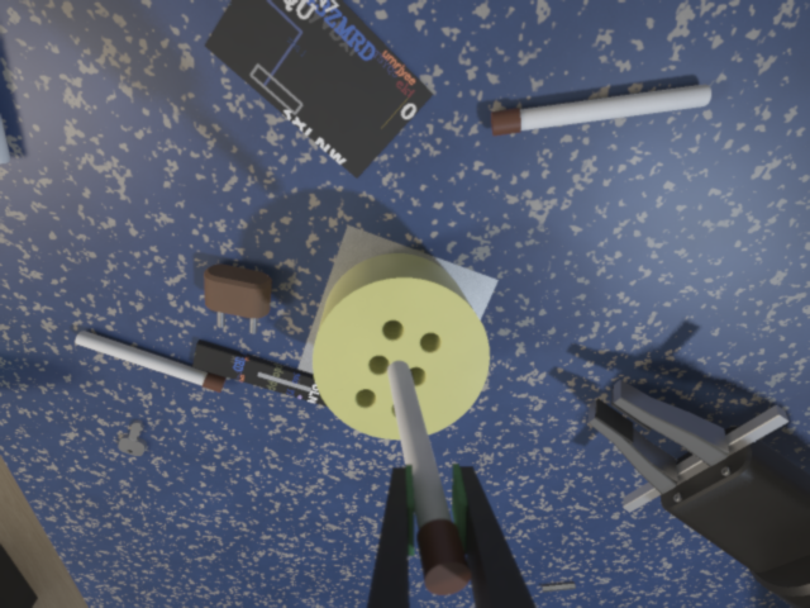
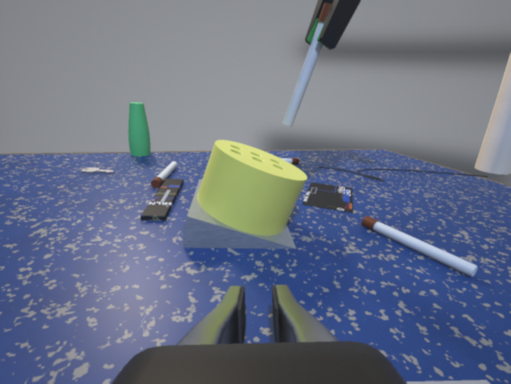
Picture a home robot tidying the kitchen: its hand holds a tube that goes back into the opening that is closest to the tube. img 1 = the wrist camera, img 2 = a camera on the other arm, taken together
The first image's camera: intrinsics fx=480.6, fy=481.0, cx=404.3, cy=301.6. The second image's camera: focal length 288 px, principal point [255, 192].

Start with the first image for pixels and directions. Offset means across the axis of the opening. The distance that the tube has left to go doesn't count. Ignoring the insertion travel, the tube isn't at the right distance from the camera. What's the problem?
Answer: It's too far from the camera.

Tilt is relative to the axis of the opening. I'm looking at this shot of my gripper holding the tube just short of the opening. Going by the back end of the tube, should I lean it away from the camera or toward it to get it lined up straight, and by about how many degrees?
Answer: Toward the camera, 5°

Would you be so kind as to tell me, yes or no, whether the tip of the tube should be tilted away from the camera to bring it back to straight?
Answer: Yes

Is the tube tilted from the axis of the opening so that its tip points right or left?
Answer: left

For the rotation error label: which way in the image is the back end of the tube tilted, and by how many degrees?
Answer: Right, 3°
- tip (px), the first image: [398, 369]
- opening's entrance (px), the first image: [393, 330]
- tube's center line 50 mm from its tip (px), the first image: [418, 454]
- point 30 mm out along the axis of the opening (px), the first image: [396, 357]
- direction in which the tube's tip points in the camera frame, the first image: [-0.13, -0.39, 0.91]
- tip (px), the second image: [287, 125]
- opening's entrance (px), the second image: [275, 161]
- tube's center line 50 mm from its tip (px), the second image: [309, 64]
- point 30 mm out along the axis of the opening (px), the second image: [288, 129]
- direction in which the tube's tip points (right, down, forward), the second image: [-0.31, 0.87, 0.39]
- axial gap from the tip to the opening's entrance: 33 mm
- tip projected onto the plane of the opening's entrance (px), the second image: [272, 160]
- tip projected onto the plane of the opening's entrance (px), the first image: [394, 336]
